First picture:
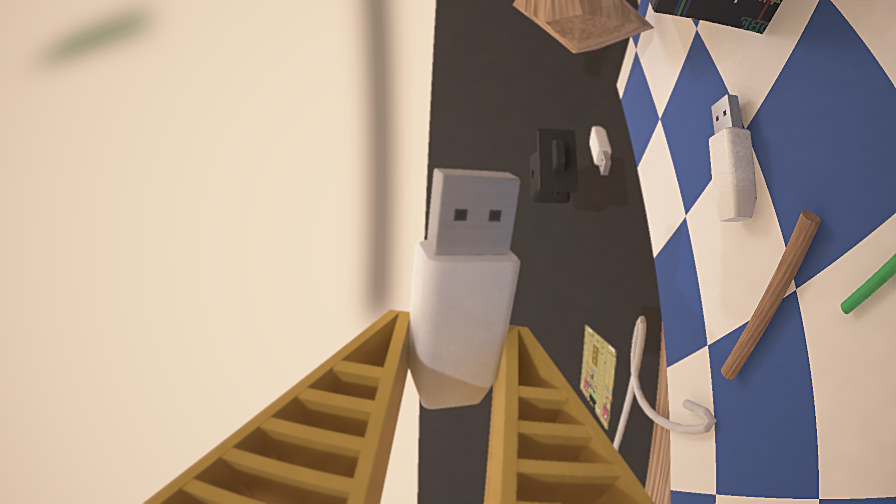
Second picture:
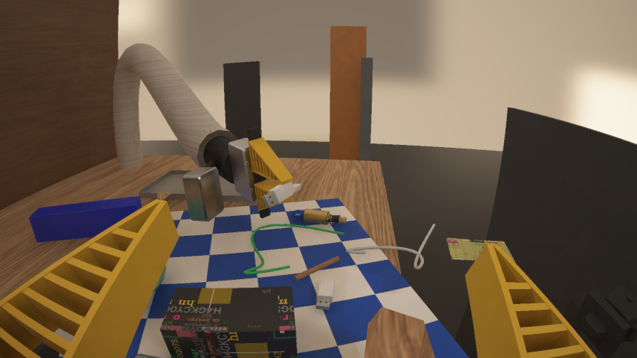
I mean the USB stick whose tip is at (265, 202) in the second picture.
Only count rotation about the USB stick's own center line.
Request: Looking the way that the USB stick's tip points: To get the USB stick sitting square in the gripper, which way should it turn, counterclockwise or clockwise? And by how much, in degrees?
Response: counterclockwise, 21°

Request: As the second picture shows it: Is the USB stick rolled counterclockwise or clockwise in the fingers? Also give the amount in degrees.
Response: counterclockwise, 21°

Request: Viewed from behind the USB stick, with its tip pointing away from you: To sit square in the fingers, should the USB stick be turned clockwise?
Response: no
